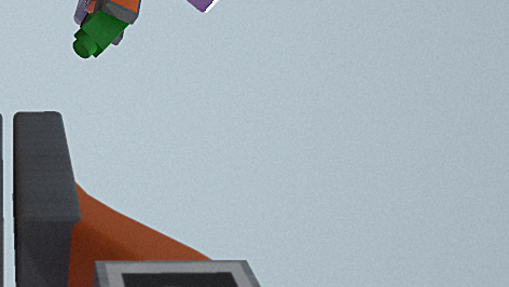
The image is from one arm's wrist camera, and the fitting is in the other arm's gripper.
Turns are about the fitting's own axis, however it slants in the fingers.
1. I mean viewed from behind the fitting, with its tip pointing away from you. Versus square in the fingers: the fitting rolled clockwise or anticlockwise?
Anticlockwise
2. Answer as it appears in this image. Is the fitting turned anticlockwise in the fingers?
No
